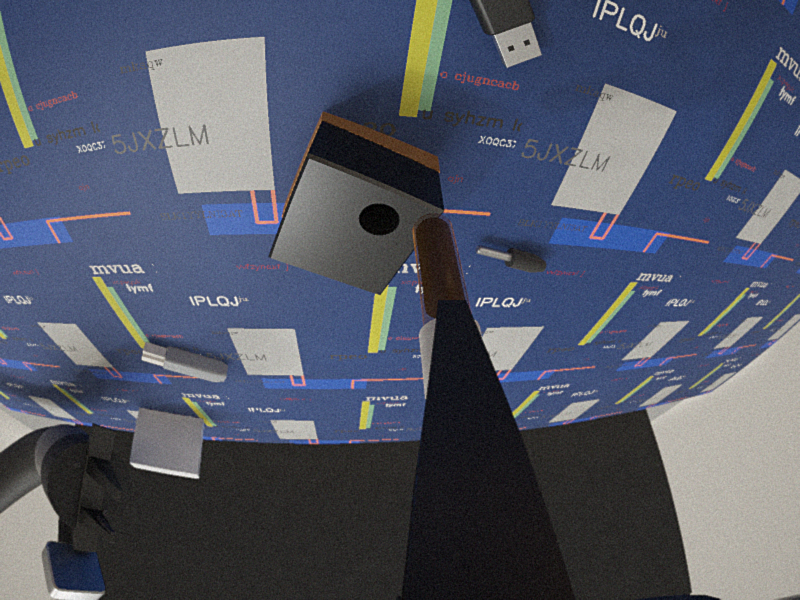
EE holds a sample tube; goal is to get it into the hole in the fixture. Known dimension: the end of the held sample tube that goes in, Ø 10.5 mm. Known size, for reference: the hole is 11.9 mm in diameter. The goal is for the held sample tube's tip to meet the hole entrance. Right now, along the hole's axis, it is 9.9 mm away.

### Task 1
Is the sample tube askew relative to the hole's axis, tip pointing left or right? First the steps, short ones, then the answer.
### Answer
Tip at (432, 227)
20 mm back along its center line: (442, 285)
If it were straight, that would be at (437, 283)
The difference has a component of 5.1 px right
At about 4.42 px/mm, that's 5.1 / 4.42 = 1.2 mm
Its back end leans asin(1.2 / 20) = 3° that way, so its tip points left
Answer: left
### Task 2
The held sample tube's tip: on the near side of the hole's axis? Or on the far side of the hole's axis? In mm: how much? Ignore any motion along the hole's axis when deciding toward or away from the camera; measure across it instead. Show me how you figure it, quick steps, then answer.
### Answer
Tip at (432, 227), hole at (379, 219)
Gap along the axis ≈ 9.9 mm
Pushed straight in, it lands at (430, 205)
Its miss has a component of 14.1 px to the near side
Scale that way ≈ 2.79 px/mm
Offset = 14.1 / 2.79 = 5.1 mm
Answer: near side, 5.1 mm
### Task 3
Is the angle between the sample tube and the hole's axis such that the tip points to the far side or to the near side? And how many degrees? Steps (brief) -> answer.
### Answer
Tip at (432, 227)
20 mm back along its center line: (442, 285)
If it were straight, that would be at (437, 283)
The difference has a component of 1.7 px to the far side
At about 3.01 px/mm, that's 1.7 / 3.01 = 0.6 mm
Its back end leans asin(0.6 / 20) = 2° that way, so its tip points to the near side
Answer: near side, 2 degrees
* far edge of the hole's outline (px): (380, 235)
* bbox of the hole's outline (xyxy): [358, 203, 399, 235]
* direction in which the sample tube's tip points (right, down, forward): [-0.05, -0.78, 0.62]
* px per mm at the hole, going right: 3.5
